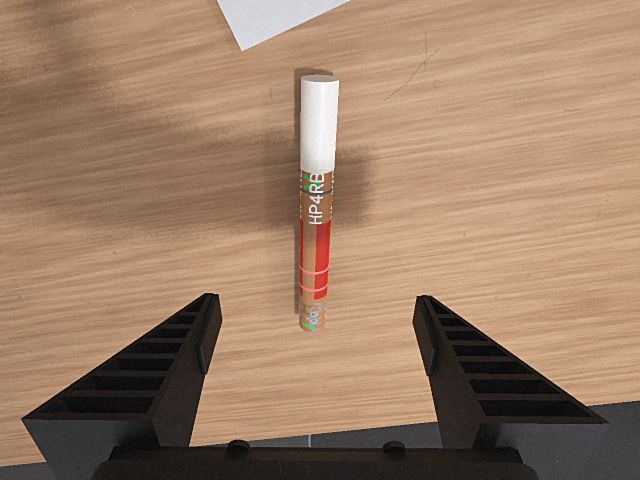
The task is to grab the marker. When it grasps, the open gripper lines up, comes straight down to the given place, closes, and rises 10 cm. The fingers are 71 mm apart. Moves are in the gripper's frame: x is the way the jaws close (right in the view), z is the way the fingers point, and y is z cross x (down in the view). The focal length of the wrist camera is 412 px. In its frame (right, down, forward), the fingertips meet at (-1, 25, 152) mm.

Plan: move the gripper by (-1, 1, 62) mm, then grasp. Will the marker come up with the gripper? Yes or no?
No

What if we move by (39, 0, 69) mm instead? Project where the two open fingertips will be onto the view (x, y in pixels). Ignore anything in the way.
(326, 217) and (465, 218)

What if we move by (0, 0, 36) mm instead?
(237, 252) and (398, 254)
